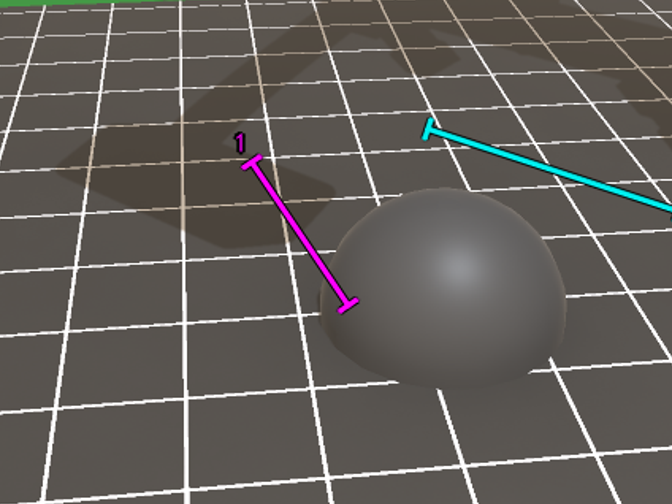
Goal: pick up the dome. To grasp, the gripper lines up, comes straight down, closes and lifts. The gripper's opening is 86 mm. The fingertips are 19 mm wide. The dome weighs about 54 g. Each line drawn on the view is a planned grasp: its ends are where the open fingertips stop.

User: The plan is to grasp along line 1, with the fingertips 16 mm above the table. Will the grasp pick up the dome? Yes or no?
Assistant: No
